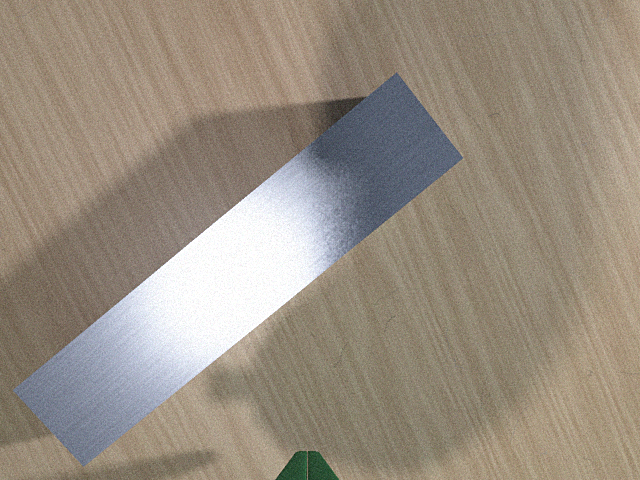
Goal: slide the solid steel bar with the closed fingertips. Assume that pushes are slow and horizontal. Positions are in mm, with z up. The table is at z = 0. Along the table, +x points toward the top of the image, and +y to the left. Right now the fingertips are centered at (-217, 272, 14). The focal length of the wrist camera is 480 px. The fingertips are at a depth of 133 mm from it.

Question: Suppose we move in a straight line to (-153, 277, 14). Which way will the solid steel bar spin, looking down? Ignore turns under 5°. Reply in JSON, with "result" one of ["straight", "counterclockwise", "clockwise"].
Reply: {"result": "counterclockwise"}

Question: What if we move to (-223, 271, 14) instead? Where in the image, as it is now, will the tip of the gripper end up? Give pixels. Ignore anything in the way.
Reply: (311, 476)

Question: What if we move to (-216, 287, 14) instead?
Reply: (254, 453)

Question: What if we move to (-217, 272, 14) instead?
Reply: (306, 456)

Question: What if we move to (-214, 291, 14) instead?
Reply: (240, 448)

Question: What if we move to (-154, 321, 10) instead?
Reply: (126, 229)
